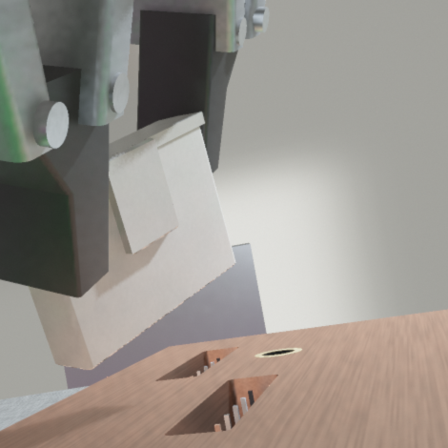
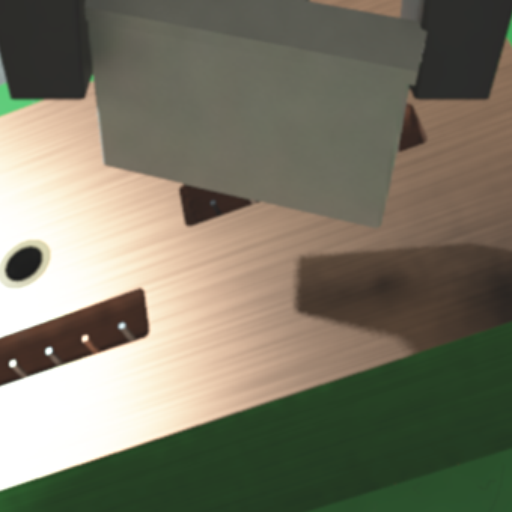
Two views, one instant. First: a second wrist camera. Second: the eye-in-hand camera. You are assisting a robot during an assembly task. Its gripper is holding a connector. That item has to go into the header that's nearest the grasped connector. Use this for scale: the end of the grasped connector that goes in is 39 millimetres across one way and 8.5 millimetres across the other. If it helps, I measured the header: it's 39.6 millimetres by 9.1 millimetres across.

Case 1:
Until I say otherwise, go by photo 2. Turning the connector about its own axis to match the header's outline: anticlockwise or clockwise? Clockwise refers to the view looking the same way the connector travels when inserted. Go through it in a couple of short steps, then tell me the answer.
Across its lower end, its midline runs from (112, 145) to (385, 207)
Matched to the header, that would run from (102, 192) to (381, 159)
So it's rolled about 26° clockwise
Answer: Anticlockwise
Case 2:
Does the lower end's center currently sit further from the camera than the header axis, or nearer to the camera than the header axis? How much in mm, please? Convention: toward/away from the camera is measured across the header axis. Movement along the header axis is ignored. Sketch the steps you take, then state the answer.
Photo 2: lower end at (244, 175), header at (298, 164)
Photo 1: lower end at (152, 310), header at (229, 400)
Let g be the gap along the axis, d the offset away from photo 2's camera, and s the offset to the right in photo 2
s ≈ -7.8 mm
In photo 2 it looks 1.6 mm out along the axis: 0.67 g + 0.74 d + 0.03 s = 1.6
In photo 1 it looks 16.4 mm out along the axis: 0.98 g - 0.02 d - 0.18 s = 16.4
Solving: g = 15.1 mm, d = -11.2 mm
Answer: Nearer, 11.2 mm
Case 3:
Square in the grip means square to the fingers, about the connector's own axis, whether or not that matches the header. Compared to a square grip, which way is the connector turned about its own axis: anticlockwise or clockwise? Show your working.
Across its lower end, its midline runs from (112, 145) to (385, 207)
Square in the fingers, that would run from (102, 175) to (386, 175)
So it's rolled about 17° clockwise
Answer: Clockwise
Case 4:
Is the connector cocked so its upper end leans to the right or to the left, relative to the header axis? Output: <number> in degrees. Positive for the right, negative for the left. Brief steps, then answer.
Lower end at (244, 175)
20 mm back along its center line: (248, 64)
If it were straight, that would be at (194, 76)
The difference has a component of 54.1 px to the right
At about 8.14 px/mm, that's 54.1 / 8.14 = 6.6 mm
Its upper end leans asin(6.6 / 20) = 19° that way, so its lower end points to the left
Answer: 19
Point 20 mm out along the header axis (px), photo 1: (206, 271)
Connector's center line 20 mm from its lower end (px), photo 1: (118, 198)
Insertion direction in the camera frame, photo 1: [0.17, 0.98, -0.03]
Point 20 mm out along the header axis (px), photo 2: (261, 78)
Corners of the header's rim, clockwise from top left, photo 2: (177, 186), (411, 101), (429, 141), (185, 228)
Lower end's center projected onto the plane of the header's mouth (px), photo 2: (275, 236)
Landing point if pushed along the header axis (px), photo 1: (168, 399)
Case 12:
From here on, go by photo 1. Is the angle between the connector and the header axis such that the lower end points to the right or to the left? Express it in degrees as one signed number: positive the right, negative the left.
6
